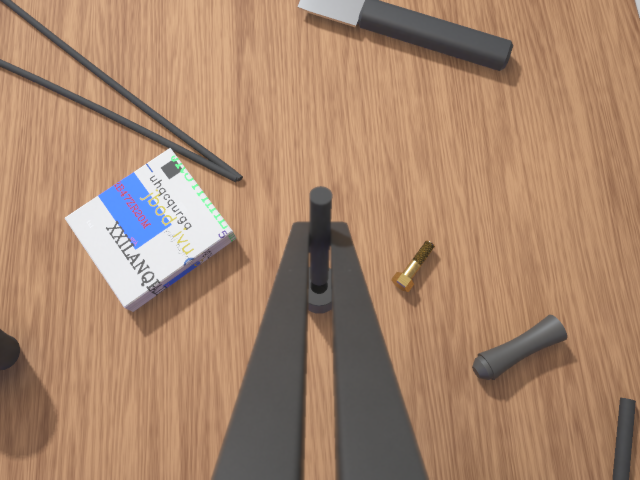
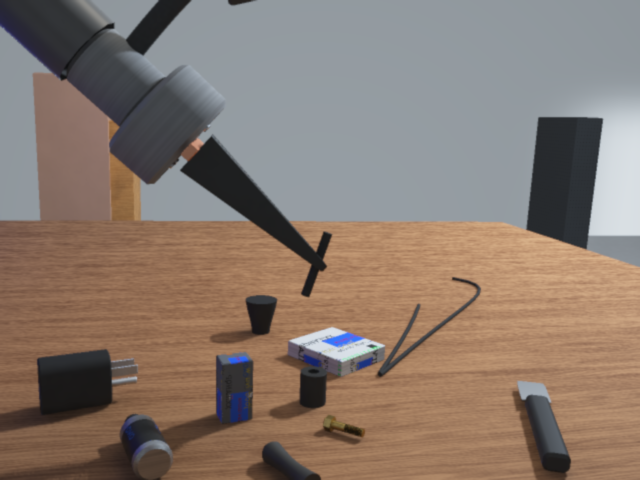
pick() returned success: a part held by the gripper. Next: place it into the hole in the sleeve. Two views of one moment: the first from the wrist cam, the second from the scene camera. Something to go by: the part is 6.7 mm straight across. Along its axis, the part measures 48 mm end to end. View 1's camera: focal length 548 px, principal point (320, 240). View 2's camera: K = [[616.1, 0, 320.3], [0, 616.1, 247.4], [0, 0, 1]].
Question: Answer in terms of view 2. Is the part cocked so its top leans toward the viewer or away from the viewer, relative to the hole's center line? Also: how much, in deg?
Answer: away, 2°
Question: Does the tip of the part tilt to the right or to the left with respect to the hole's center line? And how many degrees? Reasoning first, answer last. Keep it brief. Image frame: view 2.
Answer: Tip at (305, 295)
30 mm back along its center line: (319, 256)
If it were straight, that would be at (306, 254)
The difference has a component of 12.8 px to the right
At about 1.41 px/mm, that's 12.8 / 1.41 = 9.1 mm
Its top leans asin(9.1 / 30) = 18° that way, so its tip points to the left
Answer: left, 18°
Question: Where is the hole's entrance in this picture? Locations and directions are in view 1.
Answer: (319, 285)
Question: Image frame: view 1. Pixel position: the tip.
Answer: (319, 277)
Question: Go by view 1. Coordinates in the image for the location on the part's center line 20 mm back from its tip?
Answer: (319, 247)
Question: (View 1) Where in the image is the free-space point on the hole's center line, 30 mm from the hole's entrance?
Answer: (319, 271)
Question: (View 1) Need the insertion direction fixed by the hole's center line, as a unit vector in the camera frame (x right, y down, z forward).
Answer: [0.00, 0.27, 0.96]
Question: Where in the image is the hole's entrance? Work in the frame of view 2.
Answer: (313, 371)
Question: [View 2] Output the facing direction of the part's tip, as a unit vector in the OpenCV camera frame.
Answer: [-0.34, 0.93, 0.15]
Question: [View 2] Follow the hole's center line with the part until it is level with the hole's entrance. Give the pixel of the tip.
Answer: (302, 371)
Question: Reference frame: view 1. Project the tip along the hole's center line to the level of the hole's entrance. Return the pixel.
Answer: (319, 302)
